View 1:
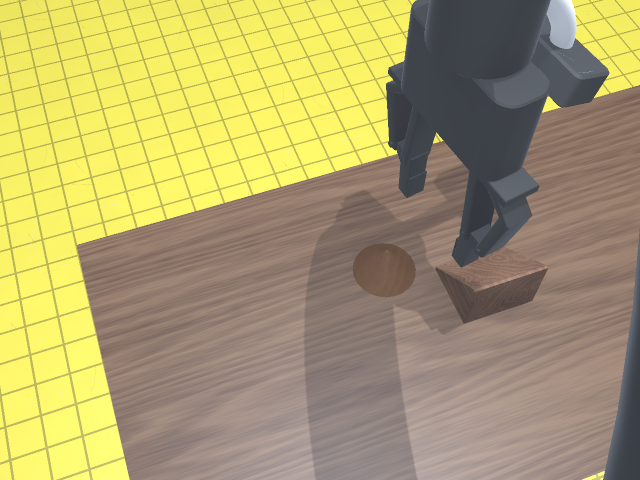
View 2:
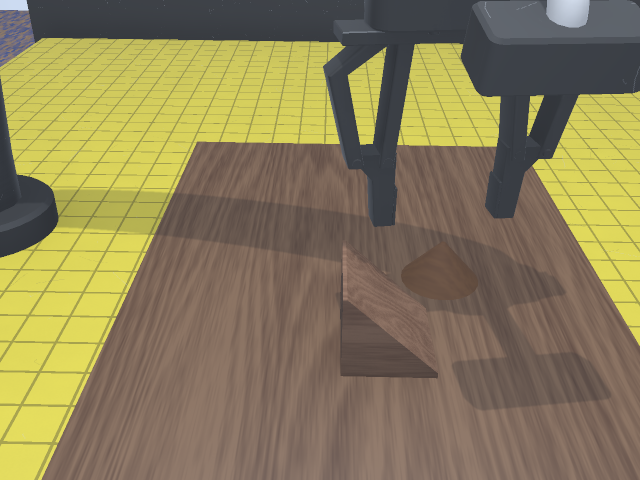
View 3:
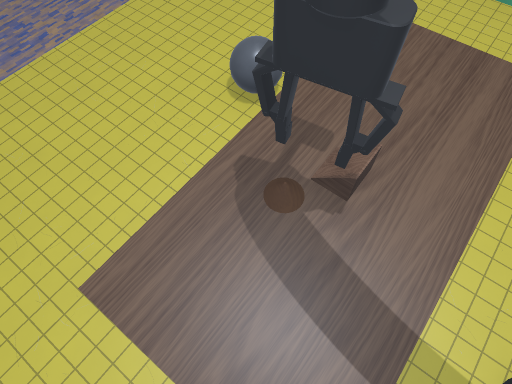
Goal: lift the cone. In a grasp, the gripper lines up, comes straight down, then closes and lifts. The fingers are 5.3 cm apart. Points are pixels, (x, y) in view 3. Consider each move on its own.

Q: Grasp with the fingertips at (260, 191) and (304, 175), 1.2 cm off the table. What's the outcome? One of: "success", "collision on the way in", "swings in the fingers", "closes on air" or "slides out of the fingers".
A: slides out of the fingers

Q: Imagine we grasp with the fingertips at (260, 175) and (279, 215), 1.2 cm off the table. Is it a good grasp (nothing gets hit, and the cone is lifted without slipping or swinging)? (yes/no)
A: no
